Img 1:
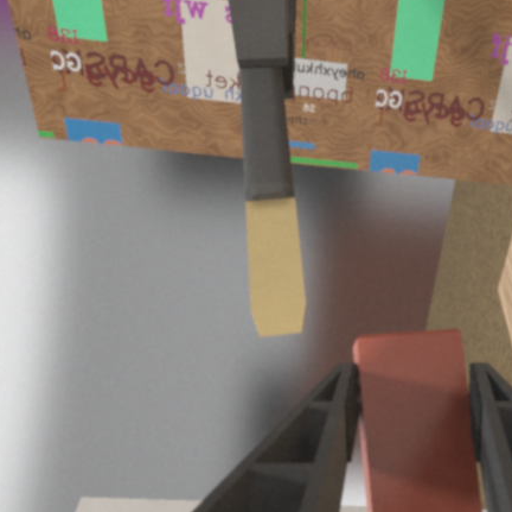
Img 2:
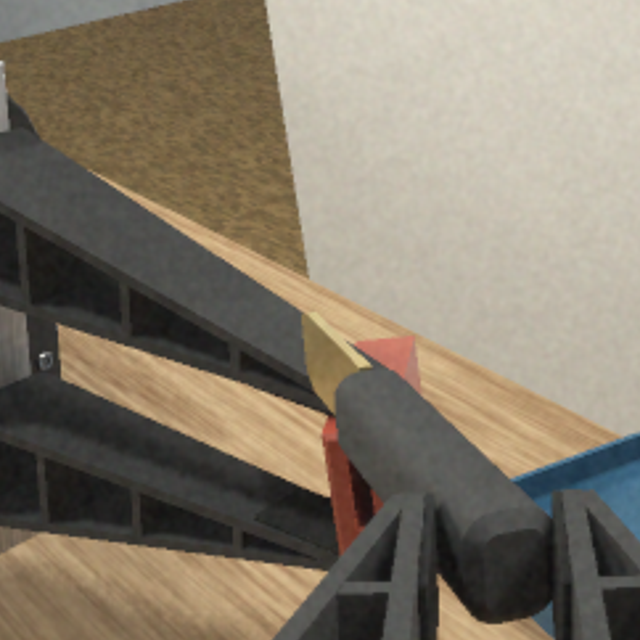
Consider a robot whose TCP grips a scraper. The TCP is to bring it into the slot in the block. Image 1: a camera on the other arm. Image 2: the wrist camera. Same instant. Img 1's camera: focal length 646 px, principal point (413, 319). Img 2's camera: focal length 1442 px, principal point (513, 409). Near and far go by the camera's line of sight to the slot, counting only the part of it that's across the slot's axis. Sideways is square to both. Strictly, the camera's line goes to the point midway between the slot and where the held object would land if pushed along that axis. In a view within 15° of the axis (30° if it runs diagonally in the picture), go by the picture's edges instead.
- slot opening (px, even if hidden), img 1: (397, 335)
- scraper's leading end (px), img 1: (280, 334)
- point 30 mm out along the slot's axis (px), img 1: (387, 233)
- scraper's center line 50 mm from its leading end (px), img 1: (270, 192)
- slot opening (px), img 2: (361, 490)
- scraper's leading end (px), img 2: (306, 341)
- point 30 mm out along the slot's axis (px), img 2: (342, 558)
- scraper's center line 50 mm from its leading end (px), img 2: (375, 417)
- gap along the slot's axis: 2 mm
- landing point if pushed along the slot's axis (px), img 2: (307, 338)
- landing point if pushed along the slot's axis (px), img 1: (281, 340)

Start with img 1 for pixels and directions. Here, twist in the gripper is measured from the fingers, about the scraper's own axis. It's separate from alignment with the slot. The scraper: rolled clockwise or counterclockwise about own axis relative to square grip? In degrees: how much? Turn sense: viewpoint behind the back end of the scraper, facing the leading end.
counterclockwise, 2°

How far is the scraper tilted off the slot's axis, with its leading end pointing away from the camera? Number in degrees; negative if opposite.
-21

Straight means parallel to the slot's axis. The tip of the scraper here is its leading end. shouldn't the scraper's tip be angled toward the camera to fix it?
no

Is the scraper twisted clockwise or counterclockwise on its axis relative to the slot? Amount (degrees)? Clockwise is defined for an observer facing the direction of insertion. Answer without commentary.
clockwise, 3°

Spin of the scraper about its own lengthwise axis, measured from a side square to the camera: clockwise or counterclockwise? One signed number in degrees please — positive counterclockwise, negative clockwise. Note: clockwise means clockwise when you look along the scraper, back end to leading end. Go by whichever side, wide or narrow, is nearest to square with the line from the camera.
-4

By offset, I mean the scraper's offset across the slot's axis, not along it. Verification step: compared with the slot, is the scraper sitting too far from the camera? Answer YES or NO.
NO

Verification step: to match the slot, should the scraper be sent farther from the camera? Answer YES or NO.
YES

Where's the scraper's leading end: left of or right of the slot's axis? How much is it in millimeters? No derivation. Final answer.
left, 31 mm

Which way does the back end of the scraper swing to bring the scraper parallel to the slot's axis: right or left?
right

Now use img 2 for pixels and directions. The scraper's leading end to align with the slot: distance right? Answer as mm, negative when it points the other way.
+19

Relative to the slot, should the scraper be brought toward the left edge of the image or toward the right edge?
It should be brought toward the right edge.
